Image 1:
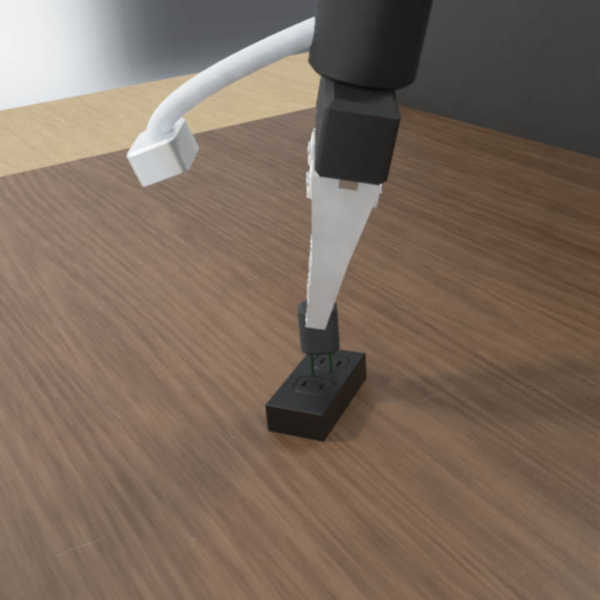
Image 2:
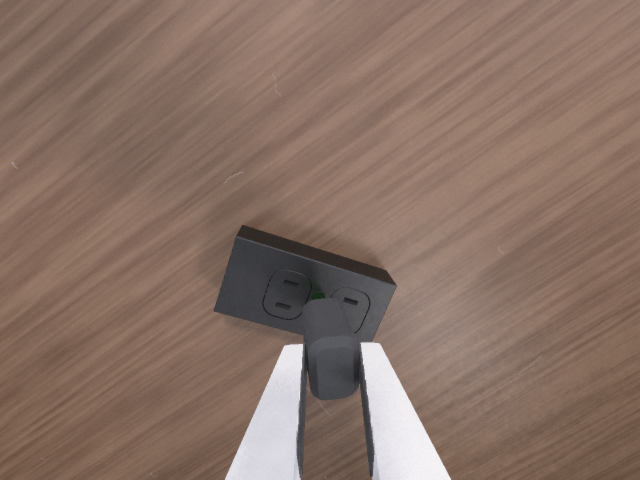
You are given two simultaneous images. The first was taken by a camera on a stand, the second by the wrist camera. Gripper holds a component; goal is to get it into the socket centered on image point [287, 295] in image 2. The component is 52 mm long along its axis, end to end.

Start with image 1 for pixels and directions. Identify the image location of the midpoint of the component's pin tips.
(322, 371)
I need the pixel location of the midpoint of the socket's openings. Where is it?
(313, 384)
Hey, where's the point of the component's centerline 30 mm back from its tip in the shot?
(319, 332)
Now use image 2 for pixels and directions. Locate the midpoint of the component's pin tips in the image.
(318, 305)
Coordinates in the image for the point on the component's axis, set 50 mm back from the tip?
(334, 370)
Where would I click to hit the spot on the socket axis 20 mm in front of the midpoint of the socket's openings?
(286, 315)
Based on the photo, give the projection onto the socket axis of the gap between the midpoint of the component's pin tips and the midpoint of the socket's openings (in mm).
1.4 mm
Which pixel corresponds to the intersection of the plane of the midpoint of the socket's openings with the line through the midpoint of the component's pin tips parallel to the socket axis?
(318, 304)
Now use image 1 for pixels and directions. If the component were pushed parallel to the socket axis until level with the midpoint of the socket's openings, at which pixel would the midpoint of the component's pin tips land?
(322, 372)
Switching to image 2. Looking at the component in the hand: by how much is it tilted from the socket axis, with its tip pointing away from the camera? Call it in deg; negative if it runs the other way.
0
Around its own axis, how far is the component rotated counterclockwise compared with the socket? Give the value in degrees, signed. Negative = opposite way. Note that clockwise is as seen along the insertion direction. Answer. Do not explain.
23
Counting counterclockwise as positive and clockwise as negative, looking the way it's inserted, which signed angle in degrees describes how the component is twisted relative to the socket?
23°
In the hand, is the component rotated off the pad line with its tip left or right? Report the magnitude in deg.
left, 8 degrees
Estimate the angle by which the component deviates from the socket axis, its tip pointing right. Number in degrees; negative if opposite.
-3
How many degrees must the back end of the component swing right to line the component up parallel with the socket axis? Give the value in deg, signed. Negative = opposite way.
-3
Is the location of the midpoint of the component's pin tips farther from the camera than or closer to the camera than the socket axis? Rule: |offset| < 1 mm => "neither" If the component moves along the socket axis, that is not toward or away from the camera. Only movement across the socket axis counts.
farther
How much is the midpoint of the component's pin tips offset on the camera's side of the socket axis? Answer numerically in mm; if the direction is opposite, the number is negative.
-6.2
